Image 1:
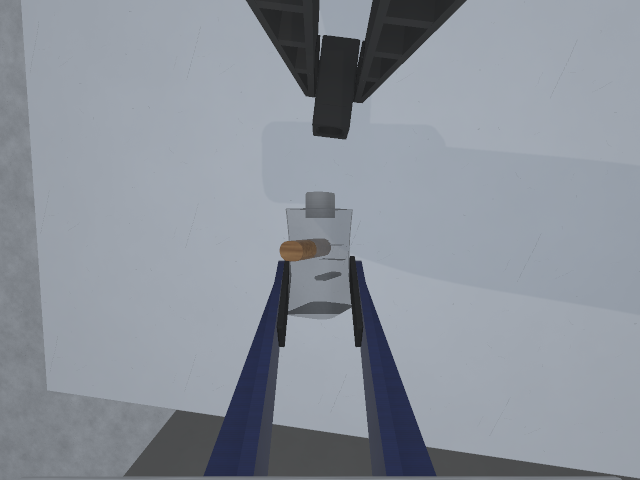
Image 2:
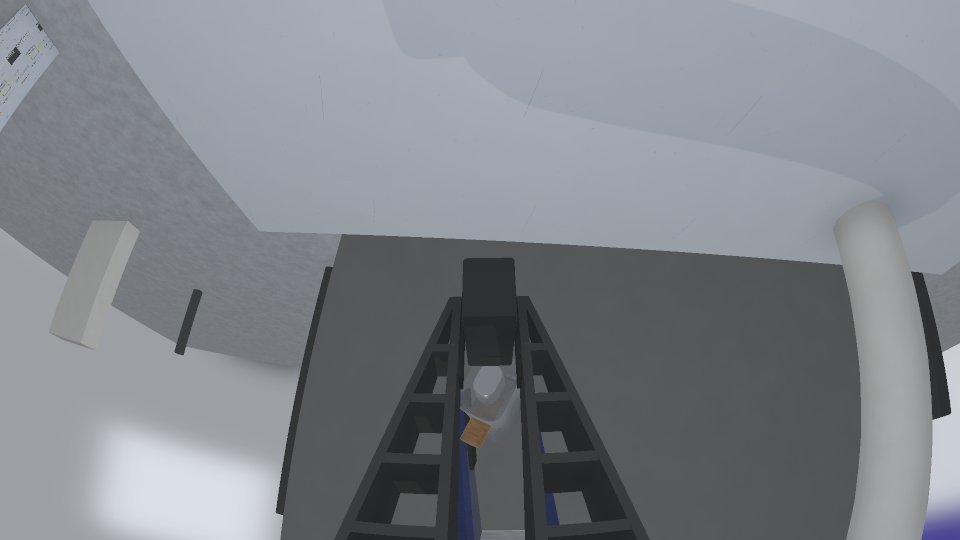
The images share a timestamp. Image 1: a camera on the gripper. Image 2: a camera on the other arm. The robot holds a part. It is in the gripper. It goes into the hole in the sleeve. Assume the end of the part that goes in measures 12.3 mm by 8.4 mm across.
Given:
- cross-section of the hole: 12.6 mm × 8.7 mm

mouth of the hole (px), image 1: [330, 132]
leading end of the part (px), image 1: [320, 192]
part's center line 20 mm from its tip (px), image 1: [320, 250]
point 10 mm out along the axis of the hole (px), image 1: [326, 160]
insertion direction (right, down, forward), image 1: [0.12, -0.99, -0.04]
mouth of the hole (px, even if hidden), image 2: [489, 339]
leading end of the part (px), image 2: [487, 379]
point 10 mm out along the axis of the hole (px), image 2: [489, 353]
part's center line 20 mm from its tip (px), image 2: [494, 397]
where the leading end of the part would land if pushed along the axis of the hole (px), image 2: [487, 352]
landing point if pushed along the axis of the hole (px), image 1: [328, 128]
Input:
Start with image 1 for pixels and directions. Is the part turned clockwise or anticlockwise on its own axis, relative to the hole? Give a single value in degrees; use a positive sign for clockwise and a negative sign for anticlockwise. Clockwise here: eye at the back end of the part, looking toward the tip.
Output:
-27
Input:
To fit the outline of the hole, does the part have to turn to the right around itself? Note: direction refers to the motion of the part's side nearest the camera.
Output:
yes
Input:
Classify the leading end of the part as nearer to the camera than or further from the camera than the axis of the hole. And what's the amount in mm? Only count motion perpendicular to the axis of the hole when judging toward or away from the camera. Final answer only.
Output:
nearer, 3.9 mm
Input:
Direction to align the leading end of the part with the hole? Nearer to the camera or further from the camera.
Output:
further
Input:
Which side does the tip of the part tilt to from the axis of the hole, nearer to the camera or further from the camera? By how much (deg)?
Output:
nearer, 1 degree
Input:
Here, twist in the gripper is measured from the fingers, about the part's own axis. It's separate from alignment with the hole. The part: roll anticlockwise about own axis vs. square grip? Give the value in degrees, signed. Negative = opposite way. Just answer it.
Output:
27
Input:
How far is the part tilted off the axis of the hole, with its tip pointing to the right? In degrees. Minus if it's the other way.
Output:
-7
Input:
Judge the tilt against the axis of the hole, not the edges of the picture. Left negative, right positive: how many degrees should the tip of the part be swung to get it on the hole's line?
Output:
7°
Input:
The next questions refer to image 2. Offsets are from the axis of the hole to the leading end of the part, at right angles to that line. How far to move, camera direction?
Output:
3.9 mm away from the camera.
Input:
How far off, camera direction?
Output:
3.9 mm too close to the camera.
